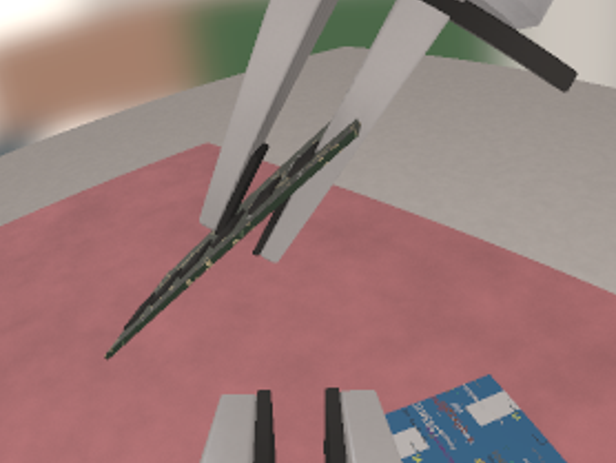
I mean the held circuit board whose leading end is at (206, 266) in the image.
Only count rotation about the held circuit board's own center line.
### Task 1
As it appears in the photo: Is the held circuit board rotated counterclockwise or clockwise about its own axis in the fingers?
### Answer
clockwise
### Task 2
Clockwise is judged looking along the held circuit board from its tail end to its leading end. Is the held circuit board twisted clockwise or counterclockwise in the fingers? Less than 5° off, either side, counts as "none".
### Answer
counterclockwise
